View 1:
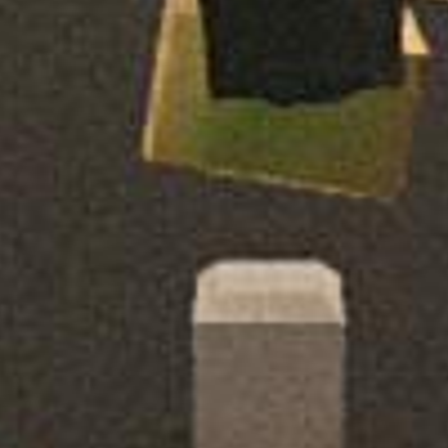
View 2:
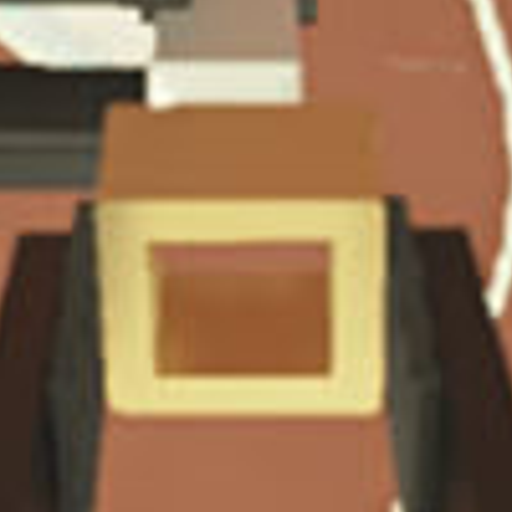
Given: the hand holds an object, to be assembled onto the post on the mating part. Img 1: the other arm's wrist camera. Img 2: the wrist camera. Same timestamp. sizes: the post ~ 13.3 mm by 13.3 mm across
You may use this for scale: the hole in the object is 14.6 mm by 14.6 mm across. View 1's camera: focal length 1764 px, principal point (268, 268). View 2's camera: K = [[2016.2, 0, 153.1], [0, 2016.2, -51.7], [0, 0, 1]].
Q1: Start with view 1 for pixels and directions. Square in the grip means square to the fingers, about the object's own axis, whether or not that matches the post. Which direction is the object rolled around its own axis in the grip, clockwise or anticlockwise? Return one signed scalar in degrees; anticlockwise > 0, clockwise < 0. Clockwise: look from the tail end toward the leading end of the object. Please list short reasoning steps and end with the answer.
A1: Across its leading end, its midline runs from (147, 127) to (388, 167)
Square in the fingers, that would run from (147, 127) to (388, 167)
So it's rolled about 0°
Answer: 0
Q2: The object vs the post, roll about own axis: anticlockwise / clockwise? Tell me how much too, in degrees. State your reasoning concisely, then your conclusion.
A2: Across its leading end, its midline runs from (147, 127) to (388, 167)
Matched to the post, that would run from (147, 127) to (389, 167)
So it's rolled about 1° anticlockwise
Answer: Anticlockwise, 1°
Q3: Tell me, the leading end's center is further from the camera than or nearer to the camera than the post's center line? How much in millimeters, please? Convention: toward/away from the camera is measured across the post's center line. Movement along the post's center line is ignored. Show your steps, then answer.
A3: View 1: leading end at (268, 147), post at (268, 277)
View 2: leading end at (243, 206), post at (225, 141)
Let g be the gap along the axis, d the offset away from view 1's camera, and s the offset to the right in view 1
s ≈ 0.0 mm
In view 1 it looks 11.6 mm out along the axis: 0.95 g + 0.32 d = 11.6
In view 2 it looks 1.6 mm across the axis (right is positive): 1.0 d + 0.01 s = 1.6
Solving: g = 11.7 mm, d = 1.6 mm
Answer: Further, 1.6 mm
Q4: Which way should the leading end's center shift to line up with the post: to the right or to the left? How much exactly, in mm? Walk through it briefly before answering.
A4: Leading end at (268, 147), post at (268, 277)
Gap along the axis ≈ 11.7 mm
Pushed straight on, it lands at (268, 271)
Its miss has a component of 0.0 px to the left
Scale that way ≈ 10.93 px/mm
Offset = 0.0 / 10.93 = 0.0 mm
Answer: 0.0 mm
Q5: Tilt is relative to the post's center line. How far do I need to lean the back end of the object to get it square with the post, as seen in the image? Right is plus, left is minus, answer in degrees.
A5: -10°
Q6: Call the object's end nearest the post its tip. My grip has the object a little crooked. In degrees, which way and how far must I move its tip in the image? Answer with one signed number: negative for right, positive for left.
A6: -10°
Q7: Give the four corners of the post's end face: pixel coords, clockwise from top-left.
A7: (219, 261), (318, 261), (321, 293), (216, 293)
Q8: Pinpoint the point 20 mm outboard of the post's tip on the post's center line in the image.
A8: (268, 60)
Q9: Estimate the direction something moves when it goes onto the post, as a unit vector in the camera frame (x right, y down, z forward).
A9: [0.00, 0.95, 0.31]
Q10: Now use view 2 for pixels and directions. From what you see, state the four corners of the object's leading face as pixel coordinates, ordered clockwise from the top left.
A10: (106, 101), (377, 100), (372, 305), (119, 304)
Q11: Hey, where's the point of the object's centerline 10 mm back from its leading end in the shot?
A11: (242, 286)
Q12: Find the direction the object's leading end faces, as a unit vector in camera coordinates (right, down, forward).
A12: [0.05, -0.53, 0.85]
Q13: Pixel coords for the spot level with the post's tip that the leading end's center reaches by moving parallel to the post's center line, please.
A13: (243, 141)
